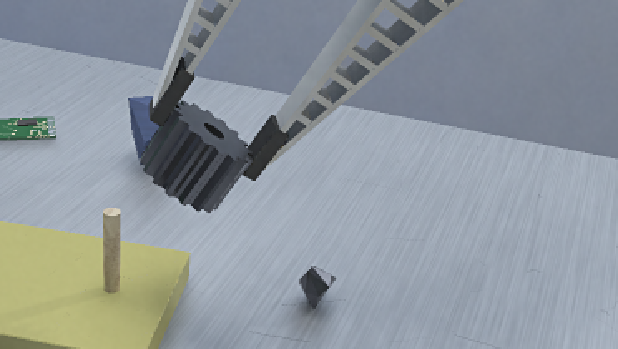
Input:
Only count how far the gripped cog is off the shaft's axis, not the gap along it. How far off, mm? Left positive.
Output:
-23.4 mm

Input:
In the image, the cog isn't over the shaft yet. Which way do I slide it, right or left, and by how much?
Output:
Left, 23.4 mm

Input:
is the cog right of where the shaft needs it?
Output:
yes

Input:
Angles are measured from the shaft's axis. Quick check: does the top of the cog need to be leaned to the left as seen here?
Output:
Yes.

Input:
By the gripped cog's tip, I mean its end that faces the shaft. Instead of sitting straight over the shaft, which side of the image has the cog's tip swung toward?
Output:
Left

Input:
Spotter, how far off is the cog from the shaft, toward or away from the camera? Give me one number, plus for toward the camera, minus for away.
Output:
+2.1 mm
